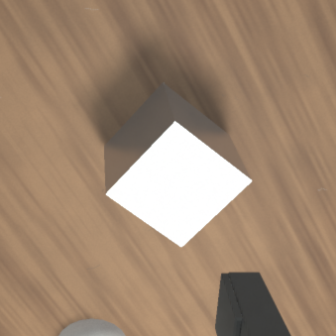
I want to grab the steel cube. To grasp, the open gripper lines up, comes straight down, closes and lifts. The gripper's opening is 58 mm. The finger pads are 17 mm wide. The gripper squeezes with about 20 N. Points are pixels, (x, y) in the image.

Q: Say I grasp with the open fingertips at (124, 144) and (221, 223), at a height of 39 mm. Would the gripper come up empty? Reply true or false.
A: false
